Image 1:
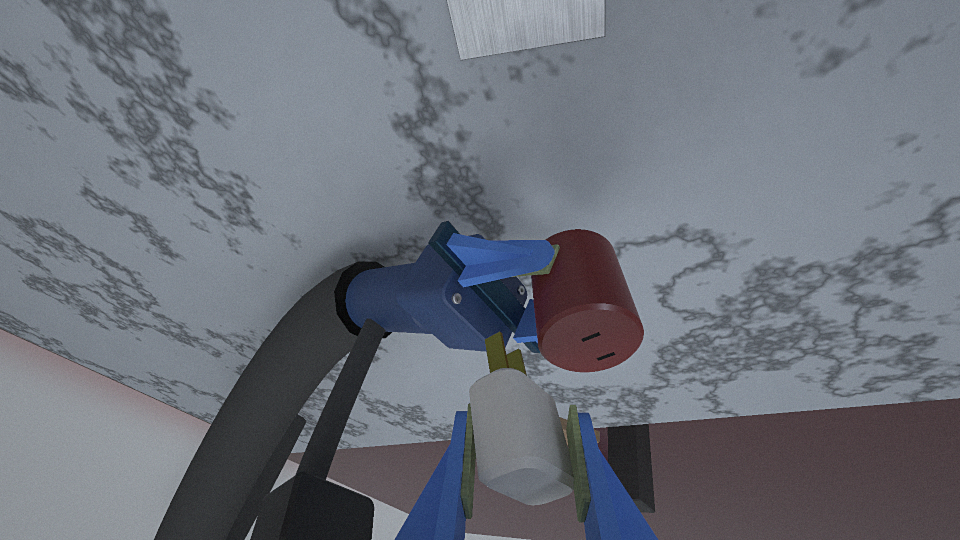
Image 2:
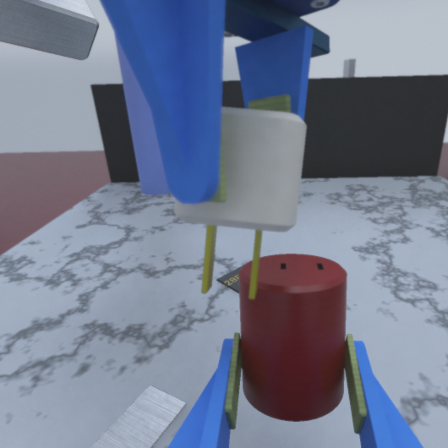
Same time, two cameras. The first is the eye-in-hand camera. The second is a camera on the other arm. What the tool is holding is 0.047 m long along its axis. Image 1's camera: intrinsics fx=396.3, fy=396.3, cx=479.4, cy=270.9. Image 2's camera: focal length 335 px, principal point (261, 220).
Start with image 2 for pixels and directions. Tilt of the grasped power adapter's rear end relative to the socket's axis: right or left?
Right

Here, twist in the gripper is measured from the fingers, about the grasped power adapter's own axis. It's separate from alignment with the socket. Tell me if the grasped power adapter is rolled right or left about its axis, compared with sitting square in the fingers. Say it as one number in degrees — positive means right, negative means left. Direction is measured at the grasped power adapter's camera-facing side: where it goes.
+31

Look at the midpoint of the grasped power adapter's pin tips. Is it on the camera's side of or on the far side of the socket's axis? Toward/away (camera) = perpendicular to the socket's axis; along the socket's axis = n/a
Camera's side

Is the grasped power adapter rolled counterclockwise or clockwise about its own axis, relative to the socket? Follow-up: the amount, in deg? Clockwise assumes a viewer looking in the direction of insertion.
Clockwise, 1 degree

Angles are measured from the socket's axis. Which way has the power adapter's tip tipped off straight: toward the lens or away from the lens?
Toward the lens, by 6°.
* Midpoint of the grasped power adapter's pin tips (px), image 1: (503, 344)
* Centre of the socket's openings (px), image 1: (598, 346)
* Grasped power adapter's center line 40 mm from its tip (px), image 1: (526, 459)
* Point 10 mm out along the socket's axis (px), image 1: (604, 370)
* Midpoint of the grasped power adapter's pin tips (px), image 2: (229, 293)
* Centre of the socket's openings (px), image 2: (301, 266)
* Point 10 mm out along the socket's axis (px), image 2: (301, 238)
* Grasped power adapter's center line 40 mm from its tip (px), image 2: (243, 144)
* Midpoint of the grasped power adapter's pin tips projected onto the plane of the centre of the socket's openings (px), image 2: (229, 297)
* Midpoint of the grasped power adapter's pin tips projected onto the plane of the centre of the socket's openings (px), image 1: (502, 341)
